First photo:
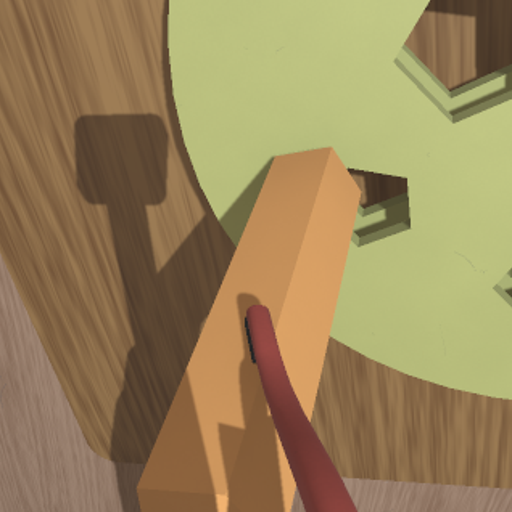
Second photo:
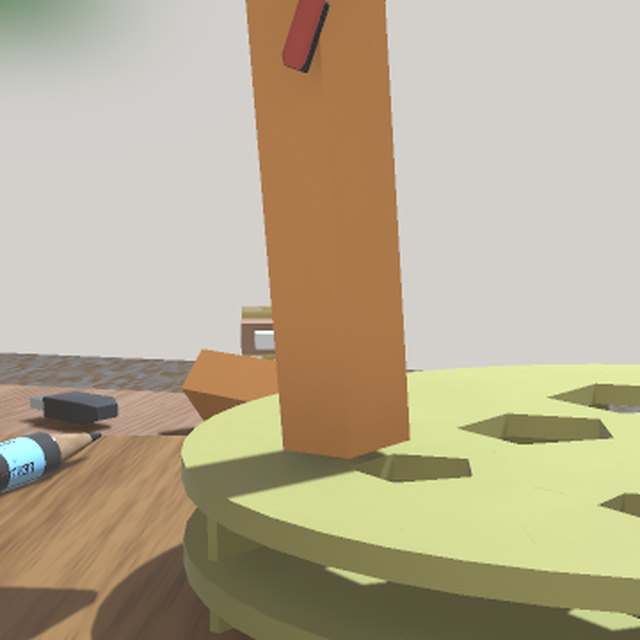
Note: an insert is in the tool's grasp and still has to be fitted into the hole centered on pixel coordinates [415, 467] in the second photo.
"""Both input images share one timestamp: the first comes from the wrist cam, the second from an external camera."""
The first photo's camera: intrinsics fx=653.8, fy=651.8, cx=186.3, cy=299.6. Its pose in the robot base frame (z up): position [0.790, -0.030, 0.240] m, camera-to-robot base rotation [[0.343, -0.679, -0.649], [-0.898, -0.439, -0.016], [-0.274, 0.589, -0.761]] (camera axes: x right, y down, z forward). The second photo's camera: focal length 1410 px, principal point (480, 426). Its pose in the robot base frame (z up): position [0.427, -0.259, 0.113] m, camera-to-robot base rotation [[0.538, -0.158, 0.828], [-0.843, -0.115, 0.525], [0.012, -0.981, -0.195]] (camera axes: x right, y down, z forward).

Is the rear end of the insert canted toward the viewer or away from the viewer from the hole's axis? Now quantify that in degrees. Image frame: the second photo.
toward, 5 deg

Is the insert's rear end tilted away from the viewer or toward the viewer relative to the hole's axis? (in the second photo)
toward

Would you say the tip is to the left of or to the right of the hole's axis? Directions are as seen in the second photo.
left

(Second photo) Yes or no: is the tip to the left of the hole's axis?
yes

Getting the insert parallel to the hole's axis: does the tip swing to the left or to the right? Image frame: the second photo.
left

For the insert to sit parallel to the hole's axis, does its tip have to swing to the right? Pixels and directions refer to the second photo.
no

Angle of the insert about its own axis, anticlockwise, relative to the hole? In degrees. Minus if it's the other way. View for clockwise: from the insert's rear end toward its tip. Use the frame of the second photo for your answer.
22

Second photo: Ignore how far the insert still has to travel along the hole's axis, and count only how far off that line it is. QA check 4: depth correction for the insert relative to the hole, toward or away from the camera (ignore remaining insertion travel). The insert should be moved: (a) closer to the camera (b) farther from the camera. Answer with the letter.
a

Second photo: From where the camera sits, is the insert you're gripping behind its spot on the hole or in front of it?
Behind
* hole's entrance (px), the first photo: (368, 207)
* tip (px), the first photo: (312, 185)
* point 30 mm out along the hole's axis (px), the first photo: (362, 255)
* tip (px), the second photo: (346, 439)
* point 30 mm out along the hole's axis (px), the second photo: (415, 340)
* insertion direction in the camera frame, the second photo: [-0.01, 0.98, 0.20]
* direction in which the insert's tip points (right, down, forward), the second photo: [0.04, 0.96, 0.28]
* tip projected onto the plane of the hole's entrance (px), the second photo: (346, 456)
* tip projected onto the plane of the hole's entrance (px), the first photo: (314, 179)

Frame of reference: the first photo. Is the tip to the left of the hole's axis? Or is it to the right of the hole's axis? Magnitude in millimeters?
left, 19.3 mm

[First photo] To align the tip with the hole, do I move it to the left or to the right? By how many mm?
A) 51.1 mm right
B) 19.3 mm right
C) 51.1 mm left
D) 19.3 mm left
B

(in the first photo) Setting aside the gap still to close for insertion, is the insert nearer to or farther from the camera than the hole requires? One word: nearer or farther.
nearer

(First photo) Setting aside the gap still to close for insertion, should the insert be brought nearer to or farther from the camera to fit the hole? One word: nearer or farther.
farther
